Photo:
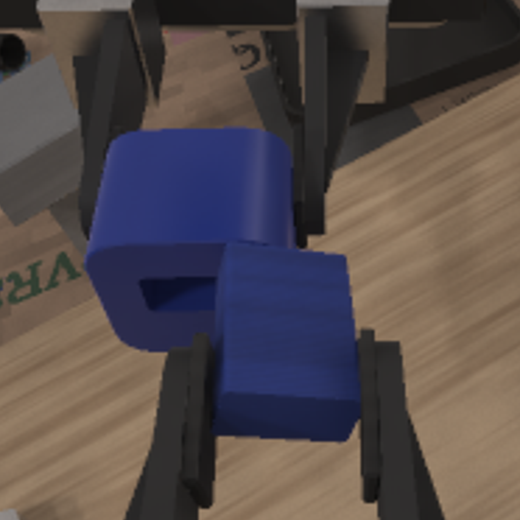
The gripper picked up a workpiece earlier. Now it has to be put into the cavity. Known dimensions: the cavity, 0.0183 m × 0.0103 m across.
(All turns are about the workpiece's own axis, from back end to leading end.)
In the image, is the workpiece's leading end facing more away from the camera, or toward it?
Away

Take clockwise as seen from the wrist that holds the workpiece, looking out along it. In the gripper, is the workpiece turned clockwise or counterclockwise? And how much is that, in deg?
16° clockwise
